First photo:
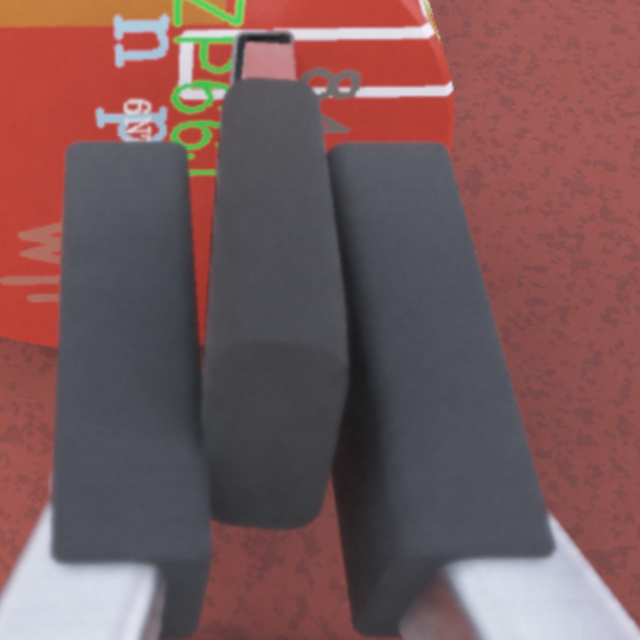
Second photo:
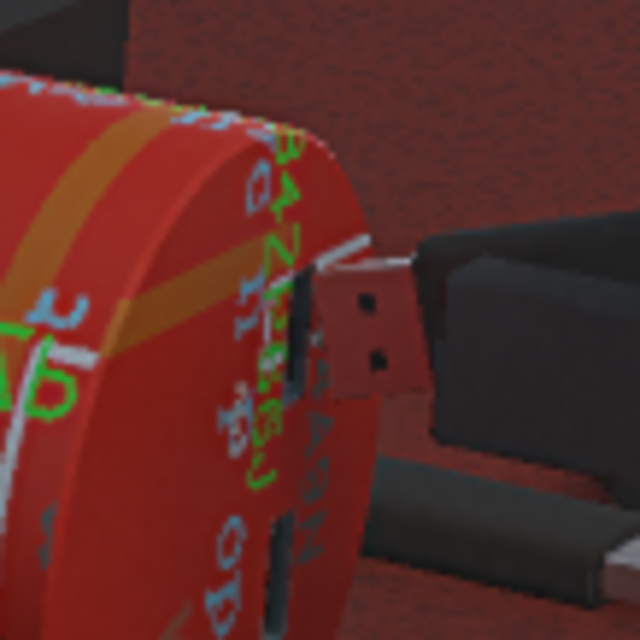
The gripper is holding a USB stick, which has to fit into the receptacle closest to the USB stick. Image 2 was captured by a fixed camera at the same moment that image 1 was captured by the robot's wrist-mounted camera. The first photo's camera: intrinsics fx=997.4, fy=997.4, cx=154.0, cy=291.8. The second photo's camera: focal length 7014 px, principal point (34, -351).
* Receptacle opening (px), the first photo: (258, 84)
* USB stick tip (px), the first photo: (263, 101)
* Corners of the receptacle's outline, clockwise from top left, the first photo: (238, 34), (291, 33), (277, 129), (229, 130)
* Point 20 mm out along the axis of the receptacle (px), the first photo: (278, 240)
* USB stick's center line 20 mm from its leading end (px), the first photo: (264, 209)
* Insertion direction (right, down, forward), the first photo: [-0.02, -0.81, 0.59]
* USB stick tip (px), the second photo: (332, 333)
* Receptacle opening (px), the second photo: (298, 335)
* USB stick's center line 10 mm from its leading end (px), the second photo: (424, 323)
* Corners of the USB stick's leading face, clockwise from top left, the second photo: (308, 274), (333, 265), (356, 392), (332, 402)
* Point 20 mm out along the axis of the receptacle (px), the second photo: (496, 377)
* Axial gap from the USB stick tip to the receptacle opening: 3 mm
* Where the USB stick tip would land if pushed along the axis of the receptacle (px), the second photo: (298, 326)
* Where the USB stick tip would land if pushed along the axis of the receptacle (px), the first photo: (259, 77)
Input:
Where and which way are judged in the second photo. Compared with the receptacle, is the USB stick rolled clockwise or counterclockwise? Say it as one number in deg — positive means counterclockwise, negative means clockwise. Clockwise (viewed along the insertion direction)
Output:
-1.4
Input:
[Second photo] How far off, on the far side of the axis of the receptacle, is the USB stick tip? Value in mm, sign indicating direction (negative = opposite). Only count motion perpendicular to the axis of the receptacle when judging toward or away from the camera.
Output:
0
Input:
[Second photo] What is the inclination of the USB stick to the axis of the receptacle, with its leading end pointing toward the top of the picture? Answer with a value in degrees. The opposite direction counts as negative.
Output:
-14.9
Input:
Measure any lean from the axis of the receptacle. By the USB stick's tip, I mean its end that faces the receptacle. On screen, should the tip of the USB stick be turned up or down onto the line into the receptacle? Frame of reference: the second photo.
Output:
up
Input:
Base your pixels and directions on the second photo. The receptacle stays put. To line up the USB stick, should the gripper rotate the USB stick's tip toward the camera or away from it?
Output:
Rotate the tip 11.4° toward the camera.
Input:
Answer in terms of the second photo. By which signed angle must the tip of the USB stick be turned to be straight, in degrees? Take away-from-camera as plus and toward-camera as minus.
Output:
-11.4°
